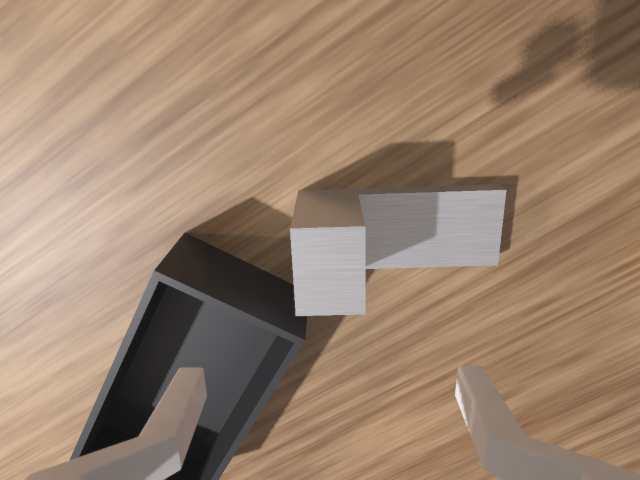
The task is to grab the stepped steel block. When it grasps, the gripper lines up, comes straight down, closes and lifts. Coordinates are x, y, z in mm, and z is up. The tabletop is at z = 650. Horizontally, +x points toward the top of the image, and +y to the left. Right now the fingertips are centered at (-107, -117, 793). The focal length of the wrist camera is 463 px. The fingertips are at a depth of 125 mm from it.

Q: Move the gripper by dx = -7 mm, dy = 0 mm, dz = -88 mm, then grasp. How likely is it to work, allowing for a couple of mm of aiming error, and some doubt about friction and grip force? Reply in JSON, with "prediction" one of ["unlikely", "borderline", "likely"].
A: {"prediction": "borderline"}
